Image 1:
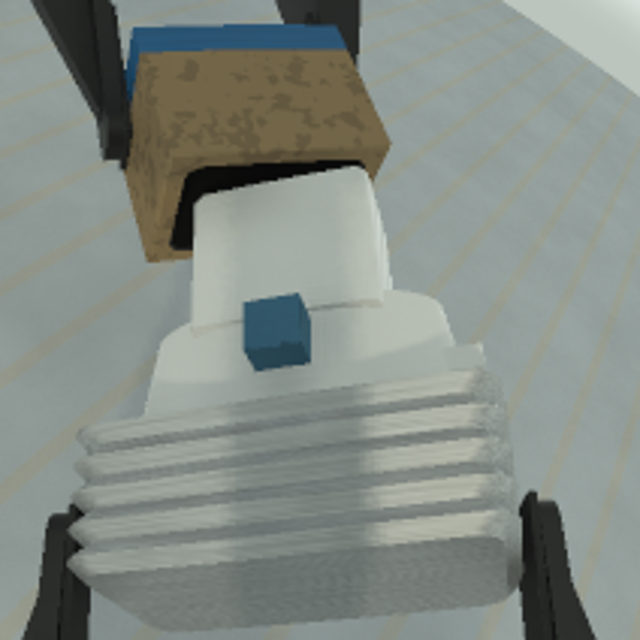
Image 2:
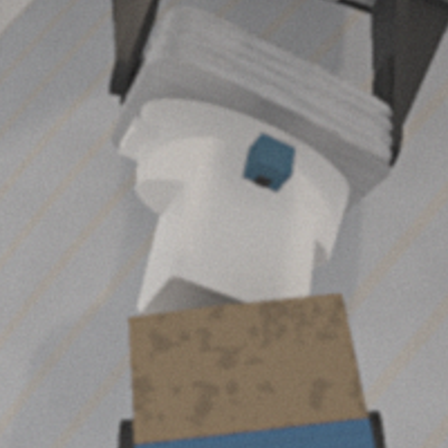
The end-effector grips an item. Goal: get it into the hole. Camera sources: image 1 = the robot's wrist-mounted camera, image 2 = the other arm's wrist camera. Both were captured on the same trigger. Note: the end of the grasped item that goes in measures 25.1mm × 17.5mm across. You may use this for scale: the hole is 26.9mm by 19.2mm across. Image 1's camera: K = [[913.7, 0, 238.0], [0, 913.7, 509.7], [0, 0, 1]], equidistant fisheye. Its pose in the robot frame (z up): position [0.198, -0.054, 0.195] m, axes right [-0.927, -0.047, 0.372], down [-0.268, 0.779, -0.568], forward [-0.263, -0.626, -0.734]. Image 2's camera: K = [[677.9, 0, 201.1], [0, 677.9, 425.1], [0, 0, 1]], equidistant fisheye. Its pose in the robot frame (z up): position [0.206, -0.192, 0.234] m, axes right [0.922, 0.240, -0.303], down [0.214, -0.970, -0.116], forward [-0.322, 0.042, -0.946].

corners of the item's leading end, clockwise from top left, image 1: (197, 196), (361, 164), (382, 237), (232, 262)
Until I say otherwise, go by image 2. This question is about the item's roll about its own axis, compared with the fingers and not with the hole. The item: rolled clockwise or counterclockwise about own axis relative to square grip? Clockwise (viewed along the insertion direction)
counterclockwise
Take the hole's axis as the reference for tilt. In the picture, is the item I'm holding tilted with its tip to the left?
Yes
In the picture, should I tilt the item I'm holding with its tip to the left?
No
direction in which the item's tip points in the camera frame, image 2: [-0.17, 0.93, -0.32]
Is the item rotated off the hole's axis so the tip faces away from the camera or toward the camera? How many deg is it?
away, 1.3°
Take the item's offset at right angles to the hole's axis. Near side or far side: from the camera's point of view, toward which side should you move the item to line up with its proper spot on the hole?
Far side
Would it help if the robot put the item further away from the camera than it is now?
Yes
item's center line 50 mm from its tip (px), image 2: (256, 113)
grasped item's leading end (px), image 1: (293, 216)
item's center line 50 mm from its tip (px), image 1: (304, 536)
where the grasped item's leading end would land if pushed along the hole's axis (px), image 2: (221, 338)
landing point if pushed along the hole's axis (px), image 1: (285, 196)
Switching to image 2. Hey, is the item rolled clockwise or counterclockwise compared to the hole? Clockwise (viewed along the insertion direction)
counterclockwise
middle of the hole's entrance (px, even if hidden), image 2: (237, 342)
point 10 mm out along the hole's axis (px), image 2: (231, 292)
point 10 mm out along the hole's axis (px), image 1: (283, 258)
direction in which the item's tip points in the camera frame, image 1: [0.00, -0.93, 0.38]
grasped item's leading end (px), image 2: (218, 319)
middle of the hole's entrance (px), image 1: (265, 205)
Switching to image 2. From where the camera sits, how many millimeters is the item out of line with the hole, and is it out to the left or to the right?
2.7 mm, to the left
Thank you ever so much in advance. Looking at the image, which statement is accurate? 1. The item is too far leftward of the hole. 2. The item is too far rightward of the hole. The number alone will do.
1
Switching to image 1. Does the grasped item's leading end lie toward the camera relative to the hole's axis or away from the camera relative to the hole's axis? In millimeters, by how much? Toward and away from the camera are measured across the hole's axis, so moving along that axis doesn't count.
toward, 0.5 mm
